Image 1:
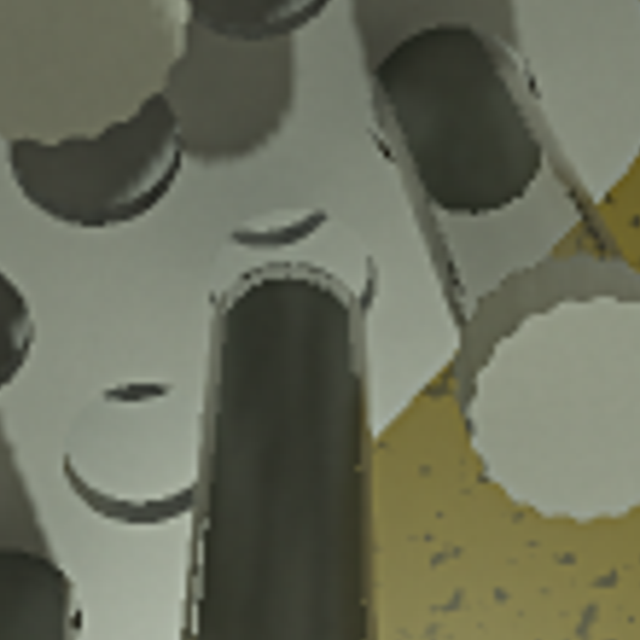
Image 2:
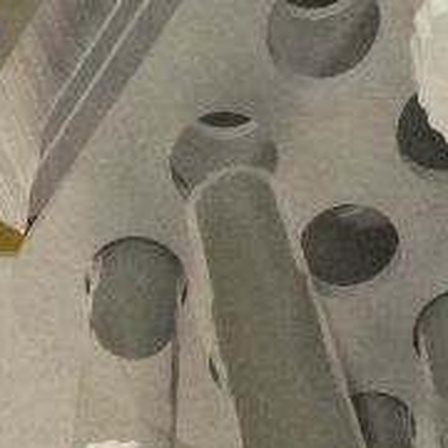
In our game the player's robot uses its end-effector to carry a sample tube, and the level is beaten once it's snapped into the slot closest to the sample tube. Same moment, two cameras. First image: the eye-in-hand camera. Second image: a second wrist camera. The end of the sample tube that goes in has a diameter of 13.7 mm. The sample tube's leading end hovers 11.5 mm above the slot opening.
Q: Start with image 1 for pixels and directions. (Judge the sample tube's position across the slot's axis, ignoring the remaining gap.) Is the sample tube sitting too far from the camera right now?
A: No
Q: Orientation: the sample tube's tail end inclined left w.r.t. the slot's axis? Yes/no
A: yes
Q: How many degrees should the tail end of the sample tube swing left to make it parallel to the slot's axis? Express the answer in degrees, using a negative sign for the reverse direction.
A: -6
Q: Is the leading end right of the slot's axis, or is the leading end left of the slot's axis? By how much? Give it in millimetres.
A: left, 1.3 mm
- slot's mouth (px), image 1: (292, 284)
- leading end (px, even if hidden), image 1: (288, 328)
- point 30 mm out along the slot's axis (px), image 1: (329, 434)
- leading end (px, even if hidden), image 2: (236, 209)
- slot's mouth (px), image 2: (224, 166)
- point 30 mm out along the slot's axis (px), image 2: (225, 270)
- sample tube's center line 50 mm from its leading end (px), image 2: (288, 407)
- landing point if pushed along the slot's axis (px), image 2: (235, 171)
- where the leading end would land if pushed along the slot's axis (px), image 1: (276, 276)
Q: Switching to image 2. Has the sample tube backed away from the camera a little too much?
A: Yes
